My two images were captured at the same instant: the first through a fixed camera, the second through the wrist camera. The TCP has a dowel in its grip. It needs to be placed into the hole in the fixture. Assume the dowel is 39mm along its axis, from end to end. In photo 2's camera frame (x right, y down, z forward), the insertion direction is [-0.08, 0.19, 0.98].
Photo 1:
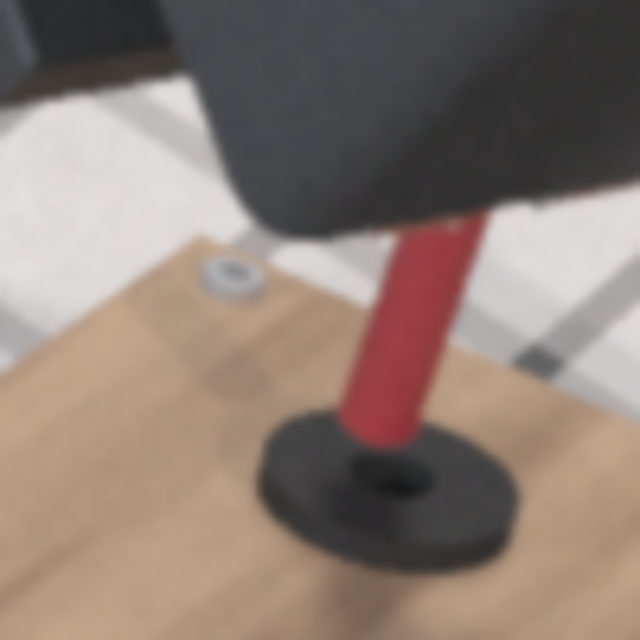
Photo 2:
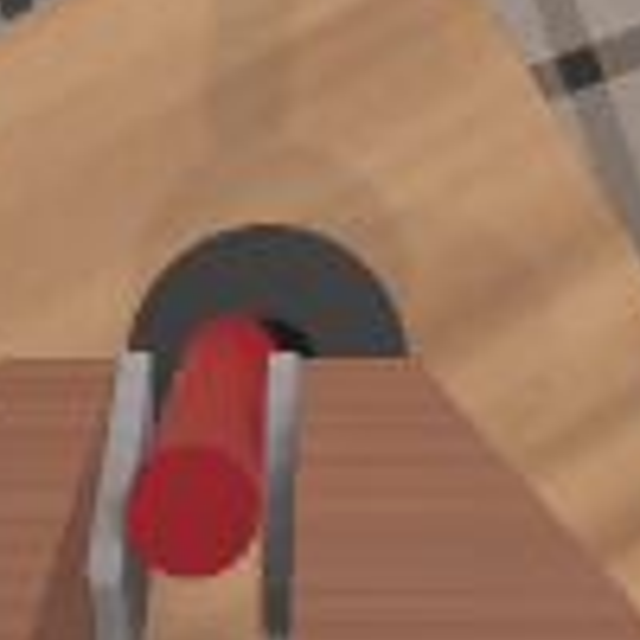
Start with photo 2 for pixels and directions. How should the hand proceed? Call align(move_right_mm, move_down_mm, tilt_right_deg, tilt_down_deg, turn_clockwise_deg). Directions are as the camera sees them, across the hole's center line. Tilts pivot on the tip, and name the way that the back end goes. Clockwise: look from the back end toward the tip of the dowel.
align(2.4, -0.1, 4, -12, 0)
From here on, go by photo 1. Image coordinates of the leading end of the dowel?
(377, 416)
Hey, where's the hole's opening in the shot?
(392, 474)
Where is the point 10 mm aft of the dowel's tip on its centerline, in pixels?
(416, 303)
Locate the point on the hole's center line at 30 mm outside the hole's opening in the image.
(491, 71)
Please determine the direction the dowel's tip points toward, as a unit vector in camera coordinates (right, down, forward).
[-0.22, 0.70, 0.68]
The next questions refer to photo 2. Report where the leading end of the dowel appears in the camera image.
(232, 362)
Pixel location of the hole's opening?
(268, 365)
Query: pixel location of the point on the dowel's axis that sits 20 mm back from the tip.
(214, 425)
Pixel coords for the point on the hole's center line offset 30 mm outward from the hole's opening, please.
(302, 331)
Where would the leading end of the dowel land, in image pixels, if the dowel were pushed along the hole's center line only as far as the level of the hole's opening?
(229, 366)
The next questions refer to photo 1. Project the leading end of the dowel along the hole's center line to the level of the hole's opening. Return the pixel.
(362, 479)
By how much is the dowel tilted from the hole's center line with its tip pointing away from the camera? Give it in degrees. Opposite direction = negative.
+12
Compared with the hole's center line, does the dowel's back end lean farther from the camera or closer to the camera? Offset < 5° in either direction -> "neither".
Closer
